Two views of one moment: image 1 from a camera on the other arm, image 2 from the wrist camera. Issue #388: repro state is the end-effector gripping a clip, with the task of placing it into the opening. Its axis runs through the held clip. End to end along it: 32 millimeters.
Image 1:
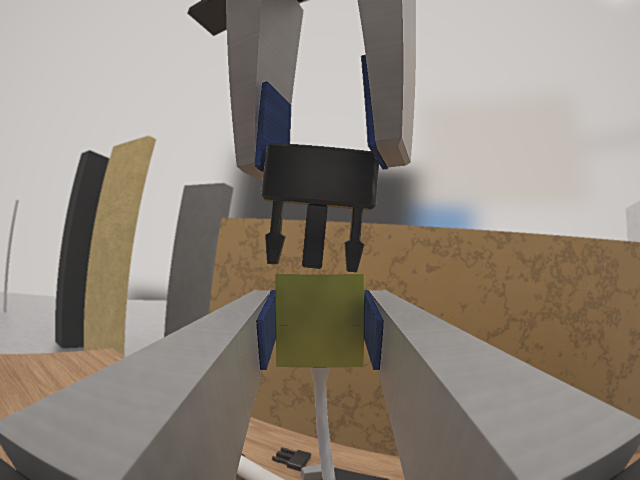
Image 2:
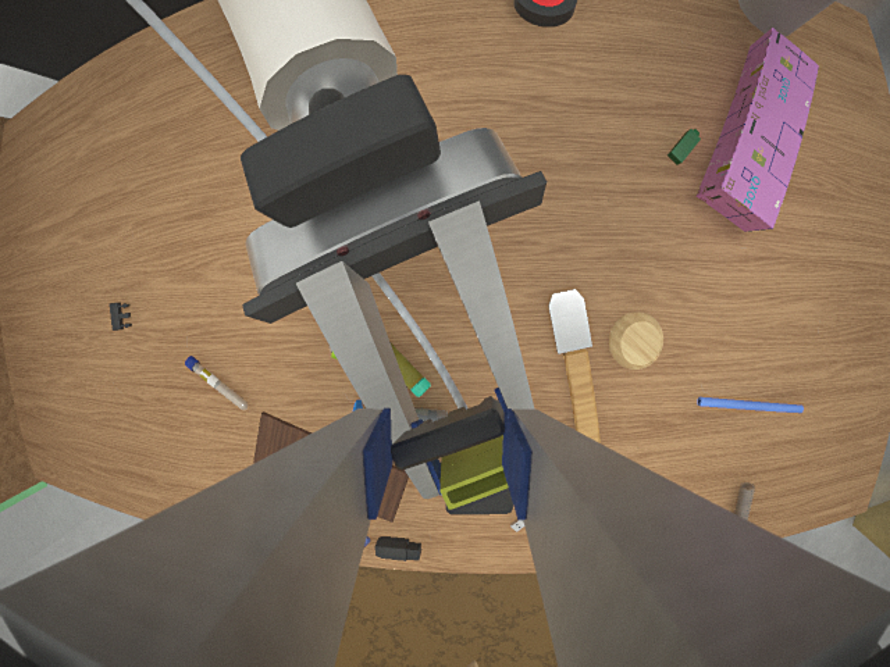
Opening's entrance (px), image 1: (319, 274)
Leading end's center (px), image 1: (312, 267)
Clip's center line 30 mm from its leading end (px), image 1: (322, 156)
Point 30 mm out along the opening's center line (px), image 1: (319, 192)
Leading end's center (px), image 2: (460, 415)
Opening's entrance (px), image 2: (485, 484)
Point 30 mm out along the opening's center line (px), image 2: (493, 531)
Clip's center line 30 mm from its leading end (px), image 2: (446, 439)
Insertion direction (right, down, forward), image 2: [0.01, -0.11, 0.99]
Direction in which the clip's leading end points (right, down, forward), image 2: [0.15, -0.02, 0.99]
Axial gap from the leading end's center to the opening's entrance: 0.0015 m
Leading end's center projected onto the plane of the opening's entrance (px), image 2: (459, 413)
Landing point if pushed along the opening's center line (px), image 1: (312, 273)
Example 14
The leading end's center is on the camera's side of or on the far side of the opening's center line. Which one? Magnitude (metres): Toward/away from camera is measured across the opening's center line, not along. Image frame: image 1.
Camera's side, 0.0278 m
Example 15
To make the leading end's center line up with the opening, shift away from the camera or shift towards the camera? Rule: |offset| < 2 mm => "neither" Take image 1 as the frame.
Away
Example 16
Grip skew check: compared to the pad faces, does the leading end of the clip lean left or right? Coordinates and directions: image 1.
Left
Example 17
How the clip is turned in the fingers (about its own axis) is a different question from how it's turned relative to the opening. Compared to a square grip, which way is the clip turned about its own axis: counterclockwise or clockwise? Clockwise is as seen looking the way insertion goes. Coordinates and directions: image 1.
Counterclockwise
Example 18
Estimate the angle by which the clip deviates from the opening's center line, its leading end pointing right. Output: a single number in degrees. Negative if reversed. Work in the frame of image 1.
-5
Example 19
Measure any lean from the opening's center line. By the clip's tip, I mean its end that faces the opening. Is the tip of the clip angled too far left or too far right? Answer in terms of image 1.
Too far left
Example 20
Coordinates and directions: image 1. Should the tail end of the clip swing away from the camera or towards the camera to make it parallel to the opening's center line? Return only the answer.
Away
